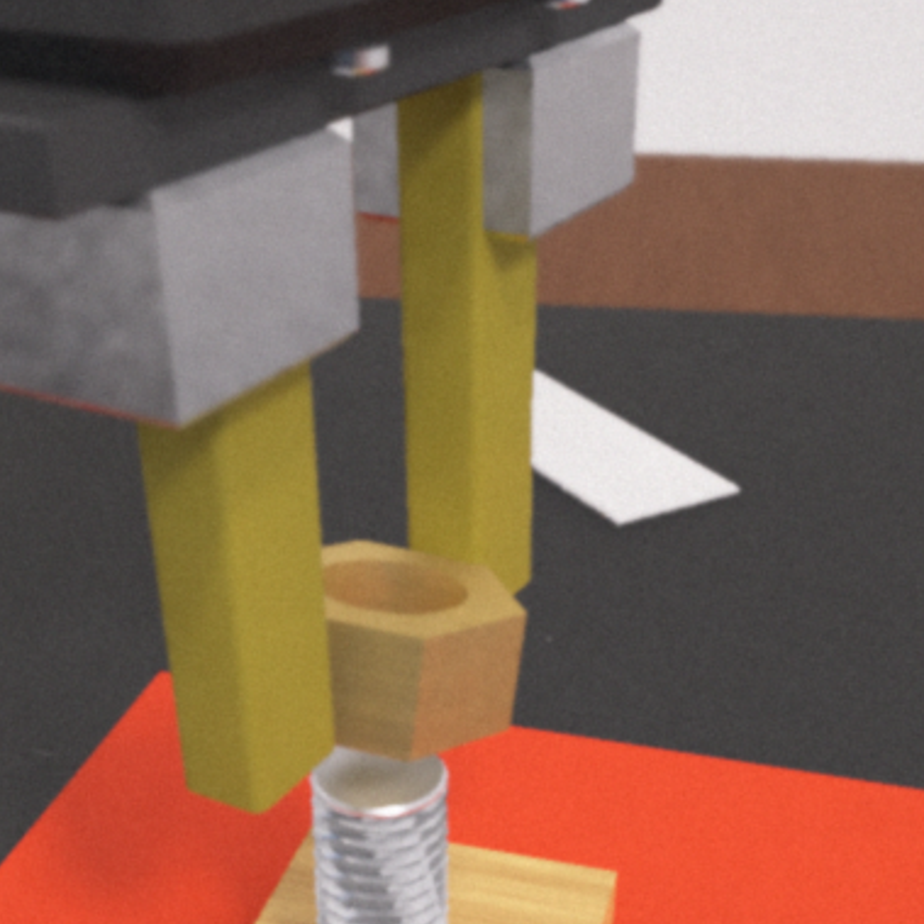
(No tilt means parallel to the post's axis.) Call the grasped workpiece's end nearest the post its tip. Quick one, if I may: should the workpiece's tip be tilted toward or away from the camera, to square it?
Away

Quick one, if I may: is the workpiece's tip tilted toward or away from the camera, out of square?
Toward

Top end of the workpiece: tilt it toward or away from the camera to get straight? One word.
toward

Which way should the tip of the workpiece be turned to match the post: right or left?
Right

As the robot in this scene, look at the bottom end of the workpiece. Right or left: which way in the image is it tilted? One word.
left
